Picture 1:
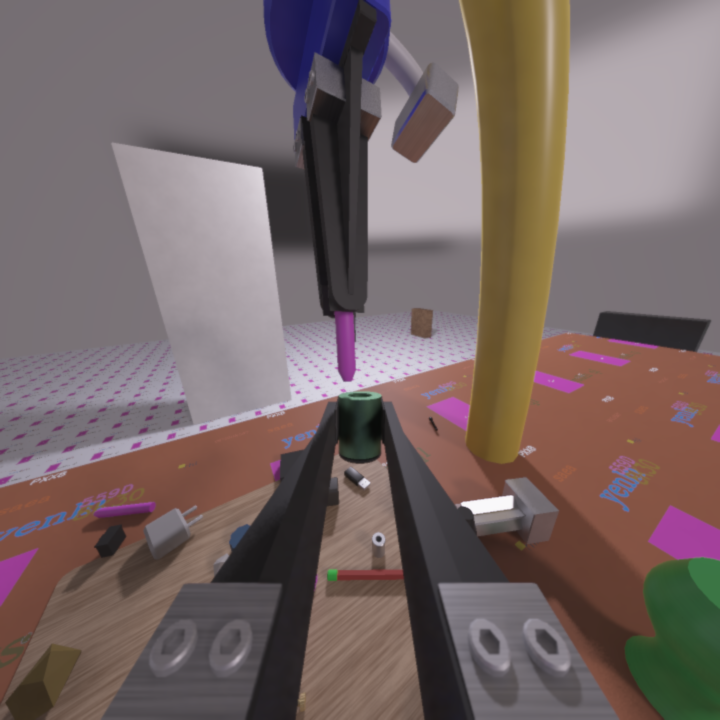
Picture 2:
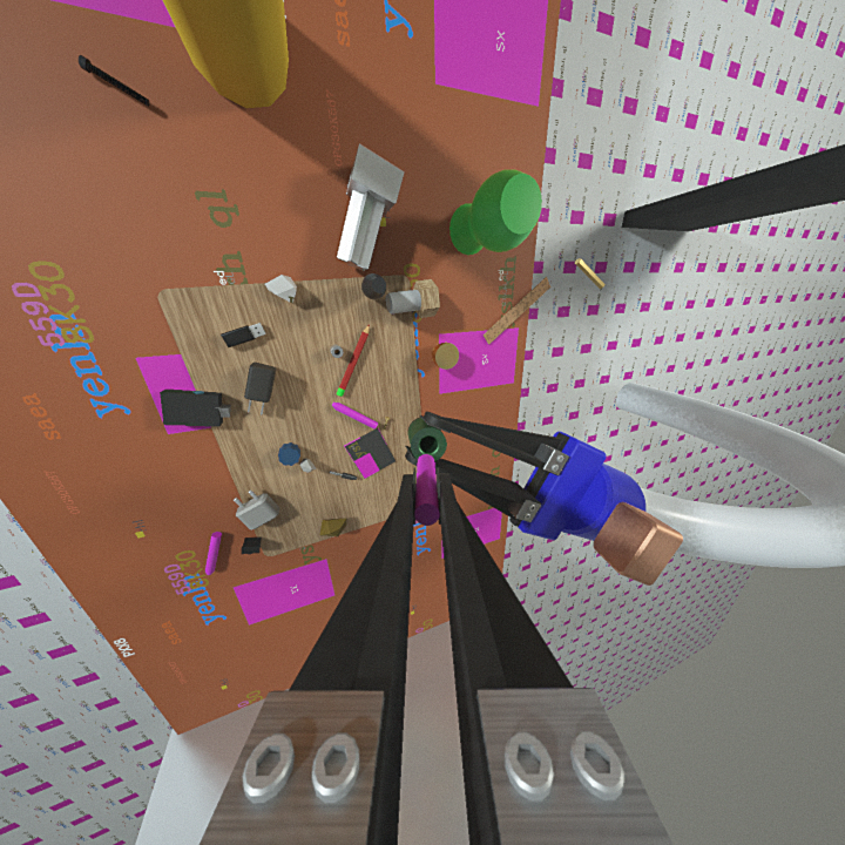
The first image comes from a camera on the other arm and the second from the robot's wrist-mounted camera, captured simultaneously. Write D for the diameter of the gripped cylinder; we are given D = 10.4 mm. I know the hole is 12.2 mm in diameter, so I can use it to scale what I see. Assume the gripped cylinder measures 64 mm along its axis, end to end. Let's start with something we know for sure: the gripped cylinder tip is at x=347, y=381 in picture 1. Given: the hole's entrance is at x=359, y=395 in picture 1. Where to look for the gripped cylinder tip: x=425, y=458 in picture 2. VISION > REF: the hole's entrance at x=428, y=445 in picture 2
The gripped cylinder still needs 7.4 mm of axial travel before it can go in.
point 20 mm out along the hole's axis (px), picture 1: x=359, y=359
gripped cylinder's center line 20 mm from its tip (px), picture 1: x=345, y=345
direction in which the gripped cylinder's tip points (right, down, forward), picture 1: [0.06, 1.00, -0.05]
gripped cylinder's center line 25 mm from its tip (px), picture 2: x=426, y=475
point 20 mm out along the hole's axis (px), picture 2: x=433, y=455
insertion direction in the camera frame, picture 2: [-0.11, -0.23, 0.97]
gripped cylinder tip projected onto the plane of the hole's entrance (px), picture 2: x=424, y=454
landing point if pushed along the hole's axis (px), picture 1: x=347, y=395

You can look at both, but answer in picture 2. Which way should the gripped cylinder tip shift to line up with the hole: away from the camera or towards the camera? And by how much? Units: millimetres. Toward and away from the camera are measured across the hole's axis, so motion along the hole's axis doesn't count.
4.9 mm towards

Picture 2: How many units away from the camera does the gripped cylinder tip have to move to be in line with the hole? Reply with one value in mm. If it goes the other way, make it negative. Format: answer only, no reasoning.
-4.9

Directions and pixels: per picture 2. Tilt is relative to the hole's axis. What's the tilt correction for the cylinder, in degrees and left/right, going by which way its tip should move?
6° left

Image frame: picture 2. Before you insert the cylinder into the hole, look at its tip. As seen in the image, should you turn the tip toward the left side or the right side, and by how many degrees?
The left side, 6 degrees
